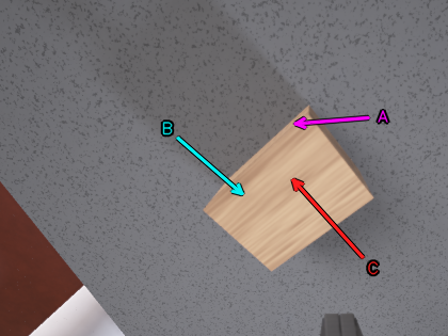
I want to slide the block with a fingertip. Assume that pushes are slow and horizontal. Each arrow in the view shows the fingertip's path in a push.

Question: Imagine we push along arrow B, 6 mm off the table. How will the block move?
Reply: It slides, and turns counterclockwise by about 25° (seen from above).
